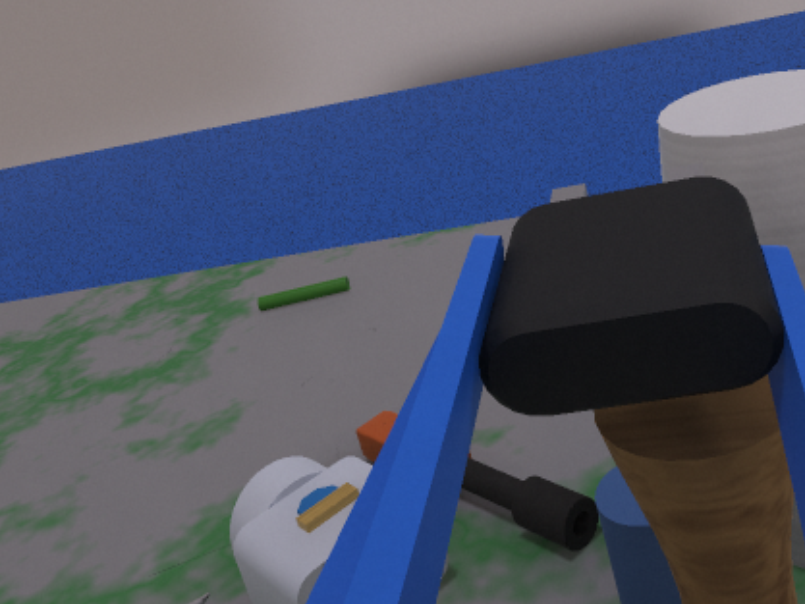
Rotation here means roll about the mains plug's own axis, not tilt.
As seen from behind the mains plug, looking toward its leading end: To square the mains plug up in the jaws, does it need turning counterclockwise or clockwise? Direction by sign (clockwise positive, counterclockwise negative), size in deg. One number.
13
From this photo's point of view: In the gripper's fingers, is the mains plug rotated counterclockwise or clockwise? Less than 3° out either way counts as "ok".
counterclockwise
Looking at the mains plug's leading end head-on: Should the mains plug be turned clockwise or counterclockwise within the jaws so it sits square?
counterclockwise
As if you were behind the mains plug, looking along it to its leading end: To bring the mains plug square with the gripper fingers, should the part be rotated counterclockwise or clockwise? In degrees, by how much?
clockwise, 13°
